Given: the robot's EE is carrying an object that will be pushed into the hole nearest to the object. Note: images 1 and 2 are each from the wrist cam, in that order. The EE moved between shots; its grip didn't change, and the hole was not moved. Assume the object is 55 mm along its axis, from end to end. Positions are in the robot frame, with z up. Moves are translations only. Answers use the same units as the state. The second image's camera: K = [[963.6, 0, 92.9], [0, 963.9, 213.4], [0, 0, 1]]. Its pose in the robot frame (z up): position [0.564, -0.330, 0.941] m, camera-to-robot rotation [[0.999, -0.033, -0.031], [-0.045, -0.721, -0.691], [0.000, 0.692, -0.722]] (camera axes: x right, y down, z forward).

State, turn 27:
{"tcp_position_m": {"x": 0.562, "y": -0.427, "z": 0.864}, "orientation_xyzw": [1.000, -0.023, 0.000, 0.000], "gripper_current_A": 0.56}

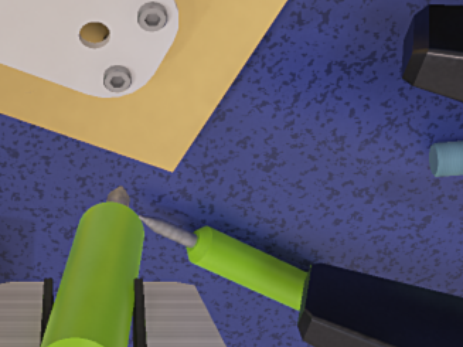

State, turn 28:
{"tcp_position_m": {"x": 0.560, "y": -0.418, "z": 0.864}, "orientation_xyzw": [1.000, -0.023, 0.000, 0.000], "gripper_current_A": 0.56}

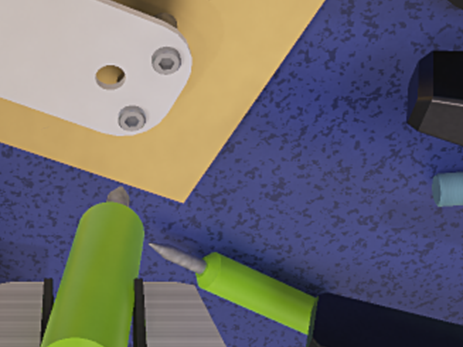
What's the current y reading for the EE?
-0.418

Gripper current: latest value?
0.56 A

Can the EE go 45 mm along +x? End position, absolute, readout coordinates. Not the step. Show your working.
Now at {"x": 0.560, "y": -0.418, "z": 0.864}
Move by {"x": 0.045, "y": 0.000, "z": 0.000}
x: 0.560 + 0.045 = 0.605
y: -0.418 + 0.000 = -0.418
z: 0.864 + 0.000 = 0.864
=> {"x": 0.605, "y": -0.418, "z": 0.864}
